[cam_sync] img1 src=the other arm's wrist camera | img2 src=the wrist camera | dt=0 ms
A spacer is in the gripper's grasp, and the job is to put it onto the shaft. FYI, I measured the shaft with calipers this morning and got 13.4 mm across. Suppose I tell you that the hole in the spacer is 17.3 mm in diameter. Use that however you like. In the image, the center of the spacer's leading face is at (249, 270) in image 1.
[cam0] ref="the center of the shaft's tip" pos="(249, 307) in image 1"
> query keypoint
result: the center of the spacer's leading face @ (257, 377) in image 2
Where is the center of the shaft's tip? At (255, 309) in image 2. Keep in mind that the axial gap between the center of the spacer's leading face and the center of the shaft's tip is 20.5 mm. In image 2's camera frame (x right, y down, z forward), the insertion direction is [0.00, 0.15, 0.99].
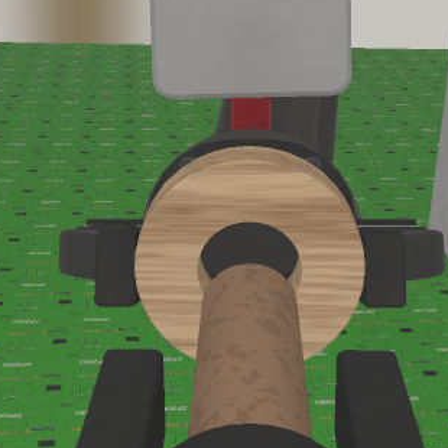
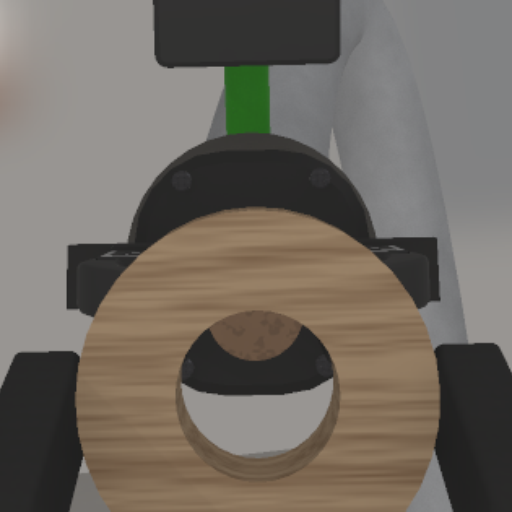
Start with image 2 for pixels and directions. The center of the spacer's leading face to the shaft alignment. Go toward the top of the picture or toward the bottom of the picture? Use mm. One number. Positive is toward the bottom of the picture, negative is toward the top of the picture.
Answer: -4.9

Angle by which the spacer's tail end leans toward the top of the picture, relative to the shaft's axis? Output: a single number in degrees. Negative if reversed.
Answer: -1.5

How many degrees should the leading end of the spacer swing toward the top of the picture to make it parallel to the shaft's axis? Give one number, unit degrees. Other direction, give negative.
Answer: -1.5

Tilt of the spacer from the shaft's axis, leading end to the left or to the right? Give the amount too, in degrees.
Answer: left, 0.1 degrees

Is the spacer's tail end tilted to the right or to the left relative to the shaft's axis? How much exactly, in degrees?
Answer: right, 0.1 degrees

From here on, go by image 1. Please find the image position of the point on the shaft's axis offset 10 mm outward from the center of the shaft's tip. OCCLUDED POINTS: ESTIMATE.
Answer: (249, 273)

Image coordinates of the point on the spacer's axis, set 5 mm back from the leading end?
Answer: (249, 257)

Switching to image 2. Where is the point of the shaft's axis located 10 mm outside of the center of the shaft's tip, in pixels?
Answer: (255, 320)

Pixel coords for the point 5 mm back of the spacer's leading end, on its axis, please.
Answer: (257, 388)

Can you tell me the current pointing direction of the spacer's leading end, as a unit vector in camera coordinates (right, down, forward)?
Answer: [0.00, 0.13, 0.99]

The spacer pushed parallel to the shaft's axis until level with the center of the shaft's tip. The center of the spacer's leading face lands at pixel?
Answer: (255, 347)

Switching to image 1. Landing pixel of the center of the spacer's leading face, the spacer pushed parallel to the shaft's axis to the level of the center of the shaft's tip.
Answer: (249, 338)
